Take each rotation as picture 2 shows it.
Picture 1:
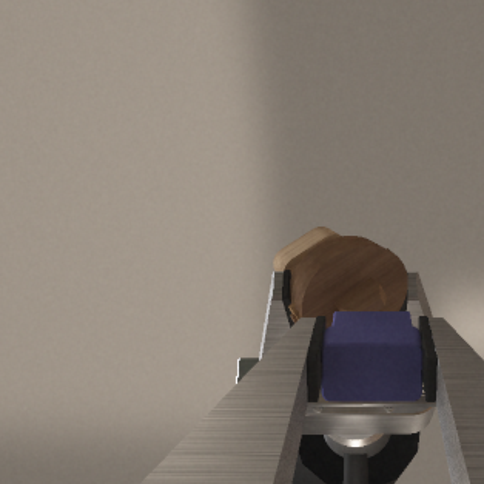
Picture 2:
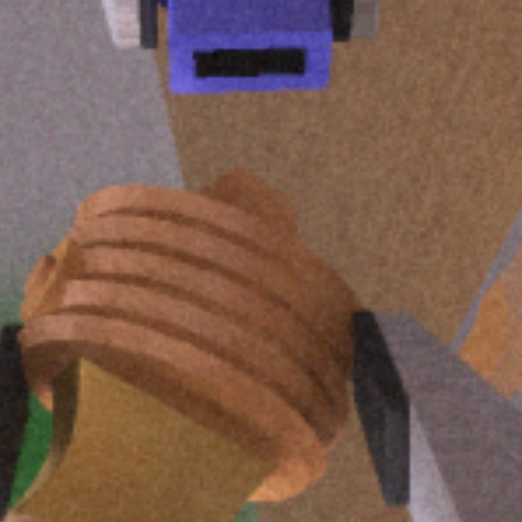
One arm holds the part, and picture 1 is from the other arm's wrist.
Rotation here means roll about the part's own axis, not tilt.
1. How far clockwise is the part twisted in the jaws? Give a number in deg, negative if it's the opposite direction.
+29
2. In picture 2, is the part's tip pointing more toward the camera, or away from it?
Away
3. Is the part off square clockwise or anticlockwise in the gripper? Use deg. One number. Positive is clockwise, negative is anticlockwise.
+29
